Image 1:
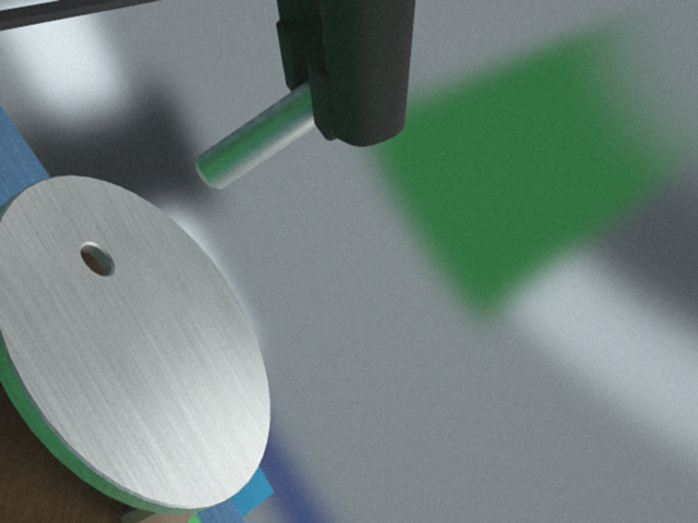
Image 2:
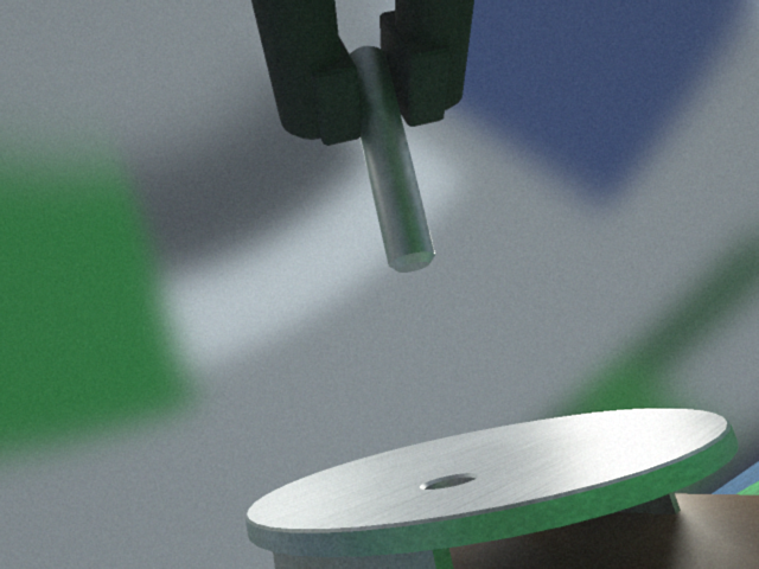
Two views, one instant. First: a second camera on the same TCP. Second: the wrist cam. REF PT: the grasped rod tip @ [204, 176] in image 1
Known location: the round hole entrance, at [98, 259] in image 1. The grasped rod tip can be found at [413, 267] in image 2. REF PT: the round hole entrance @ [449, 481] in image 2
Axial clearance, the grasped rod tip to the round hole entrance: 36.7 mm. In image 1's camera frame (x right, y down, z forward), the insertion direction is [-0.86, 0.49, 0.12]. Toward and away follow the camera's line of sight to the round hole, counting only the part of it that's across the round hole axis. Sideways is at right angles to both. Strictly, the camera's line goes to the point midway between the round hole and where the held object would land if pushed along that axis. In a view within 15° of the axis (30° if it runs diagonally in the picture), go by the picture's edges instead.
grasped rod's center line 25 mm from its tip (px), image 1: [295, 115]
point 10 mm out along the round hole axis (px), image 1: [129, 239]
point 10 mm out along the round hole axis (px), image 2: [435, 420]
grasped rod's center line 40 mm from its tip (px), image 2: [369, 78]
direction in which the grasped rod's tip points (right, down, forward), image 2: [0.20, 0.95, -0.22]
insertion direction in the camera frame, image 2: [0.20, 0.94, -0.26]
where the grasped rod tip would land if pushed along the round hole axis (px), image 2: [465, 483]
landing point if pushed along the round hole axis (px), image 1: [79, 254]
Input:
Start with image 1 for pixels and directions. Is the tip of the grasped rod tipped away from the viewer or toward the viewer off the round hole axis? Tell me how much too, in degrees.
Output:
away, 1°
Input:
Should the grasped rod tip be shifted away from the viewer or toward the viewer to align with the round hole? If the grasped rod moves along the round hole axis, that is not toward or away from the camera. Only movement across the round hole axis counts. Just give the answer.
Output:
away
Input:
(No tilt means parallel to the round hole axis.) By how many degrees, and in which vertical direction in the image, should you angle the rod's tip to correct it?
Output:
2° up
